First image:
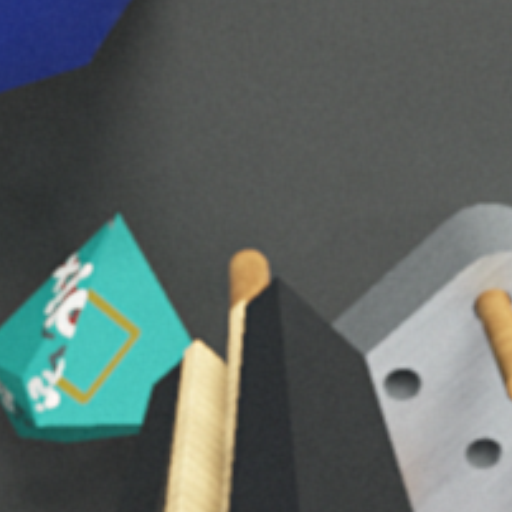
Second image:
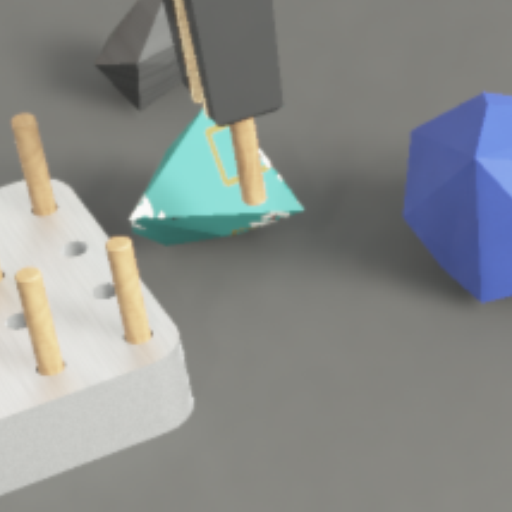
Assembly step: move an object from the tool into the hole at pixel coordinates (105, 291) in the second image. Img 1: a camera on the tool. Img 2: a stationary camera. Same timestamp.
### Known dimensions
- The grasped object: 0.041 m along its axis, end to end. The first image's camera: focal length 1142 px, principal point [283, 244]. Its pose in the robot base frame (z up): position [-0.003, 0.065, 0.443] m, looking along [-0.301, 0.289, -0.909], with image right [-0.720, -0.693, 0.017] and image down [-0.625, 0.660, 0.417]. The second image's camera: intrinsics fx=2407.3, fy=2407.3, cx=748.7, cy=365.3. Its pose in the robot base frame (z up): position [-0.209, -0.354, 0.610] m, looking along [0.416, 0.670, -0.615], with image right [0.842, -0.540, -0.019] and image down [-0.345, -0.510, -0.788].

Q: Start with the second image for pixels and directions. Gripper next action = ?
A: Tilt the object's tail end 2° further from the camera, pivoting on its tip. Shift the object 38.6 mm to the left and 7.9 mm nearer to the camera. Then guide it straight in.
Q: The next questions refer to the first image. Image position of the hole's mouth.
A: [402, 384]
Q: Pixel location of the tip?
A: [248, 266]
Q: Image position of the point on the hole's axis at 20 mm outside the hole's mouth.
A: [416, 451]
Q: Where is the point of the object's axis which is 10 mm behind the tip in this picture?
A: [249, 295]
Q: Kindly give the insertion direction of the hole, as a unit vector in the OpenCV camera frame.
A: [-0.02, -0.42, 0.91]
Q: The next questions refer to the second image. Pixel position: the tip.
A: [254, 199]
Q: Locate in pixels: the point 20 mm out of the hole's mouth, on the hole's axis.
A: [89, 222]
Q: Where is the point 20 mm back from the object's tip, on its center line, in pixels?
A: [242, 131]
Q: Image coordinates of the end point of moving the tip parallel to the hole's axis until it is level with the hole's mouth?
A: [262, 243]
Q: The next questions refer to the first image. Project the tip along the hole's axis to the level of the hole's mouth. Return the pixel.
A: [249, 232]
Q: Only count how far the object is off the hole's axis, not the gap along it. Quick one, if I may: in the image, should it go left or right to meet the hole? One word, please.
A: right
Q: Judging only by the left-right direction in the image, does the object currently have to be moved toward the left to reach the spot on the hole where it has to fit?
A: No
